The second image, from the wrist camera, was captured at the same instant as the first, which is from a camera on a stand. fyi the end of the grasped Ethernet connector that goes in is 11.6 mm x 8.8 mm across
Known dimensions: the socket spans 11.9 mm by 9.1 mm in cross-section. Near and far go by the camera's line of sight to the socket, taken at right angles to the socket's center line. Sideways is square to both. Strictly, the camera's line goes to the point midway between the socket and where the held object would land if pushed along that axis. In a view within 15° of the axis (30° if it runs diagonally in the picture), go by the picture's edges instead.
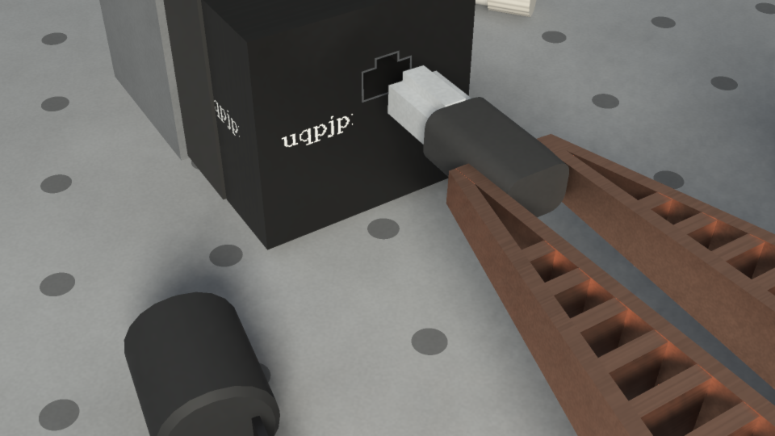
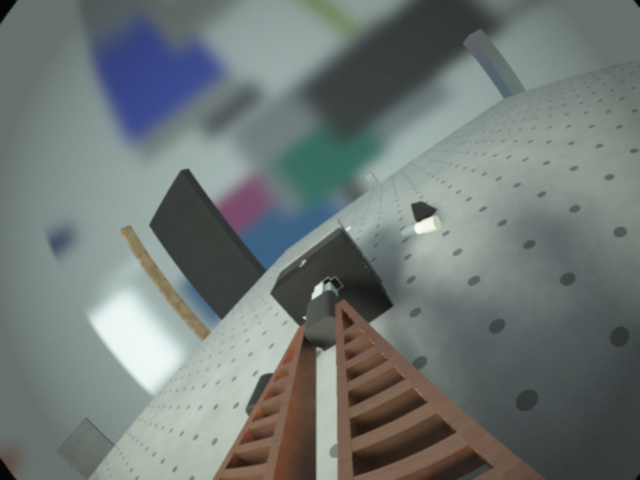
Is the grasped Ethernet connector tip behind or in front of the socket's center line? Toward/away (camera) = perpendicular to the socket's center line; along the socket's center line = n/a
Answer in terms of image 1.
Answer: In front
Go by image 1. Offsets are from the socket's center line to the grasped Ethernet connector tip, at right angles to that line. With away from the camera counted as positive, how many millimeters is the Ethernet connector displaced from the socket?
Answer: -4 mm
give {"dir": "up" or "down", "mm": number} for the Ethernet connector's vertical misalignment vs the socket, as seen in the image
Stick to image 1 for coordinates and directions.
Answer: {"dir": "up", "mm": 1}
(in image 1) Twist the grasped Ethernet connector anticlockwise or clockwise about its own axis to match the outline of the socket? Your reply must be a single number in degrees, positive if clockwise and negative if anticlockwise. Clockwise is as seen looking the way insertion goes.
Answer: -2
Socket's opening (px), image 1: (386, 78)
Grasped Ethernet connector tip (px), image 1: (411, 91)
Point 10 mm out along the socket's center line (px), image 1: (412, 100)
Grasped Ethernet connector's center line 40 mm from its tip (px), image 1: (535, 194)
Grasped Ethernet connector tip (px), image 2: (324, 291)
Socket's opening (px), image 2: (330, 287)
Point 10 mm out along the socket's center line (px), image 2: (331, 294)
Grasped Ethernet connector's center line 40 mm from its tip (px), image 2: (324, 332)
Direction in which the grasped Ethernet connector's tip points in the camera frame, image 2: [0.00, -0.19, 0.98]
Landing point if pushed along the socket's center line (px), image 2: (324, 284)
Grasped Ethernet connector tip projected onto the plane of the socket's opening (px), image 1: (381, 66)
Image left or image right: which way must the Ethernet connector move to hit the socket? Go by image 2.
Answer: Image right
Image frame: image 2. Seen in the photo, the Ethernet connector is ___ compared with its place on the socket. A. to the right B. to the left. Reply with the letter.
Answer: B
